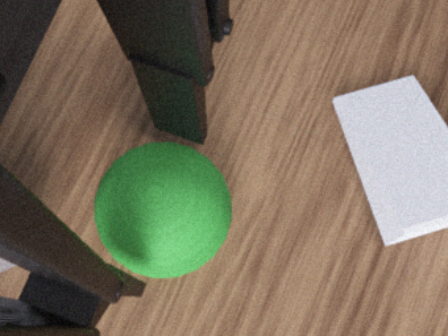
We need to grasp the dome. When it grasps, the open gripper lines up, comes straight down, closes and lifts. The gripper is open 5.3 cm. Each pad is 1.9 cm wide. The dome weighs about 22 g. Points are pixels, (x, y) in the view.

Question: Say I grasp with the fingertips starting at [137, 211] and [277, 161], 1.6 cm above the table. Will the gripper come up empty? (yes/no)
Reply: yes
